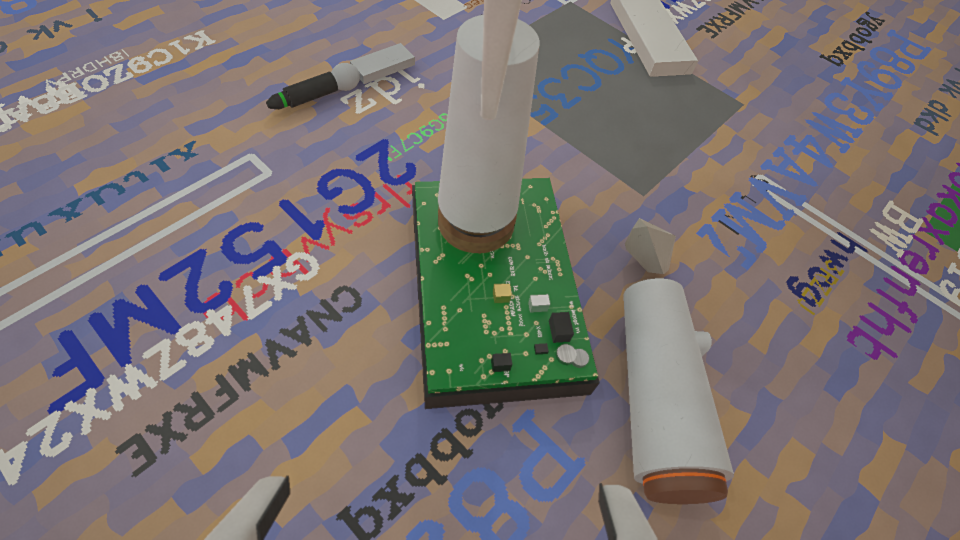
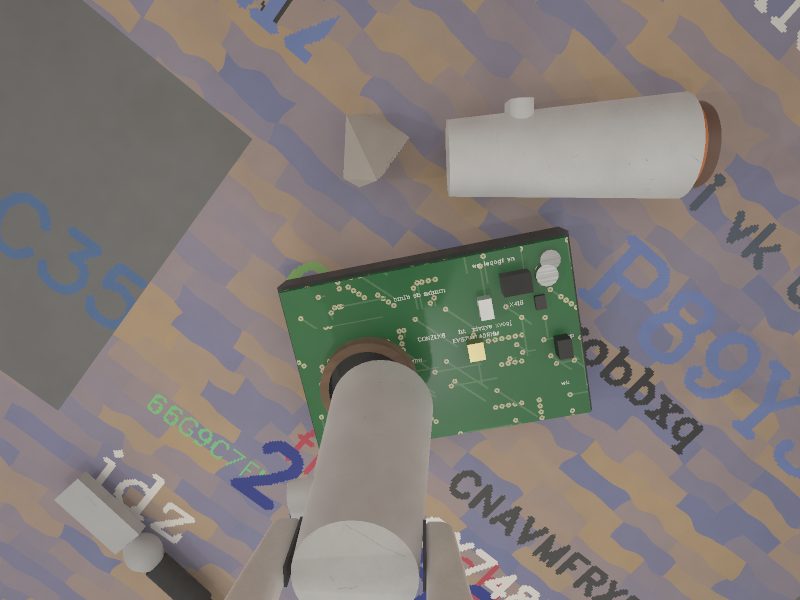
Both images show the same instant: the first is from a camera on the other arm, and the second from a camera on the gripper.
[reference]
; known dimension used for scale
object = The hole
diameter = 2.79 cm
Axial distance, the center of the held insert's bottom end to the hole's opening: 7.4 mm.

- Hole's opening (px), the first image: (477, 211)
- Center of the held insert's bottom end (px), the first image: (477, 210)
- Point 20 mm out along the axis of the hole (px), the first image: (481, 179)
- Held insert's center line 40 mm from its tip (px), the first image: (486, 138)
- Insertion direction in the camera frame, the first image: [-0.08, 0.55, 0.83]
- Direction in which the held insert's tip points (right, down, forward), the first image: [-0.08, 0.55, 0.83]
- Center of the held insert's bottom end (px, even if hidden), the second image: (383, 400)
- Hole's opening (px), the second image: (368, 390)
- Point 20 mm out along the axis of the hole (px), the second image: (362, 416)
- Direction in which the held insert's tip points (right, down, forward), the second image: [0.04, -0.24, 0.97]
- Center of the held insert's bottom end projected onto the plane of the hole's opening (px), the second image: (384, 391)
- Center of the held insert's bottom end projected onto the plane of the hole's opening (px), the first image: (475, 220)
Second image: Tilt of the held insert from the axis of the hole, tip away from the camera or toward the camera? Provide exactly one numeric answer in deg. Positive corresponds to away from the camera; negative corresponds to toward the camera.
-0.1
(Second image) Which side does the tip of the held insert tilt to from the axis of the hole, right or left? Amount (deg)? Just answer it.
0.0°
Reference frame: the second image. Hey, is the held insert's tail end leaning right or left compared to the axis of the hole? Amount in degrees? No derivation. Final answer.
0.0°
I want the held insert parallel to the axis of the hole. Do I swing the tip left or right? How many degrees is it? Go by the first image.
Left, 0.1°
